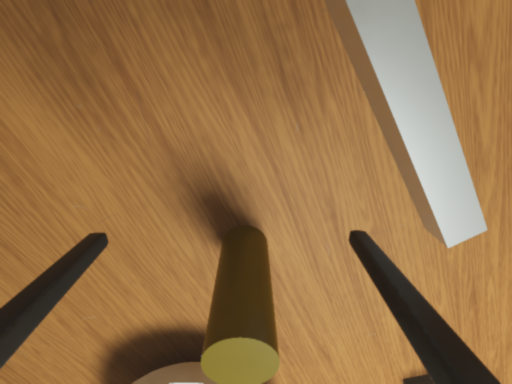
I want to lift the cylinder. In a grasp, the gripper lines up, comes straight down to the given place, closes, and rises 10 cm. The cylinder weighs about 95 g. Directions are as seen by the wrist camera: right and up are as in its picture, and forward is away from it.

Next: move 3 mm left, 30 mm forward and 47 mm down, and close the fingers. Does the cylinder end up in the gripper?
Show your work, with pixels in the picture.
Open fingertips: (134, 311) and (323, 308)
Their height above the table: 68 mm
Way in: clear.
The fingers overlap it by 27 mm from their tips.
Width at the pads: 39 mm
Once gripped, the pads press on it about 5° from head-on.
Weight: about 95 g
Center of mass: (243, 288), 4 mm horizontally from the middle of where it's gripped
The pads can hold that.
Answer: Yes

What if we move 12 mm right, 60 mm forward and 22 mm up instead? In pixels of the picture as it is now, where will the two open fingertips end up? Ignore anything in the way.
(177, 190) and (333, 189)

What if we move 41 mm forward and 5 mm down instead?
(148, 234) and (324, 232)

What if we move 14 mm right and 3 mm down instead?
(139, 245) and (380, 243)

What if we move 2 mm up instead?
(107, 233) and (349, 231)
